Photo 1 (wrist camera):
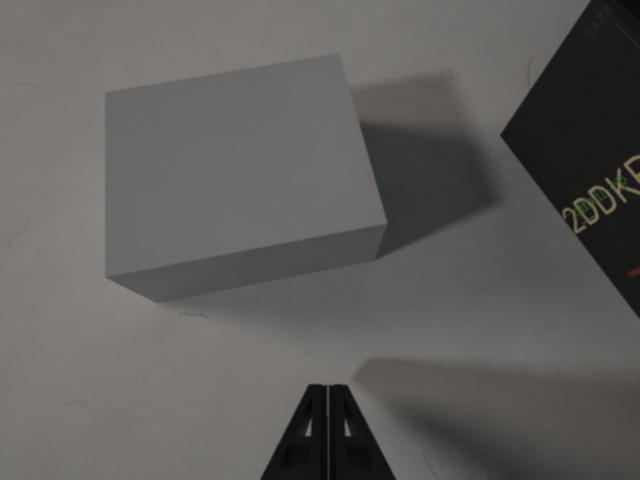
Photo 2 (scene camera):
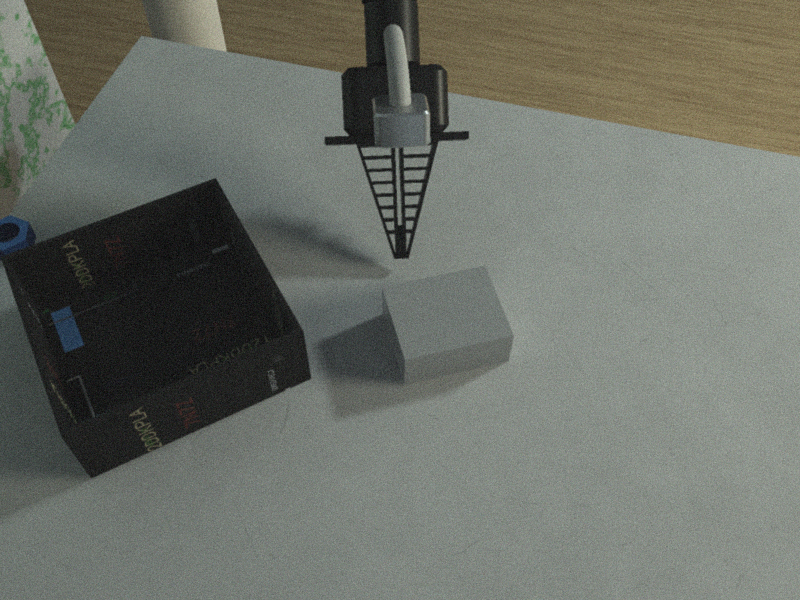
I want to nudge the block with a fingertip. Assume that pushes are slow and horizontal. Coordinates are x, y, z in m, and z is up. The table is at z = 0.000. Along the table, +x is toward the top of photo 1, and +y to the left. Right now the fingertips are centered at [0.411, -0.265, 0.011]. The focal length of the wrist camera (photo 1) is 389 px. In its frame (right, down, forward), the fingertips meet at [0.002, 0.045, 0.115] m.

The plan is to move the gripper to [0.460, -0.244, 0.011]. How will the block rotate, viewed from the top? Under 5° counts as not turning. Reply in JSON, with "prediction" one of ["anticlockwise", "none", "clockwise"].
{"prediction": "none"}
